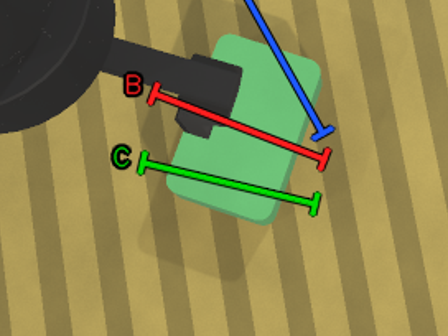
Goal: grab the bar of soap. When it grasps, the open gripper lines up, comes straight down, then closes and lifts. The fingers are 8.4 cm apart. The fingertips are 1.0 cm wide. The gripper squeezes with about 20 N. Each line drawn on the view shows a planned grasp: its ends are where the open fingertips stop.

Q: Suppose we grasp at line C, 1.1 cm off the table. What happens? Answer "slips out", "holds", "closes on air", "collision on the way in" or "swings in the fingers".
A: holds
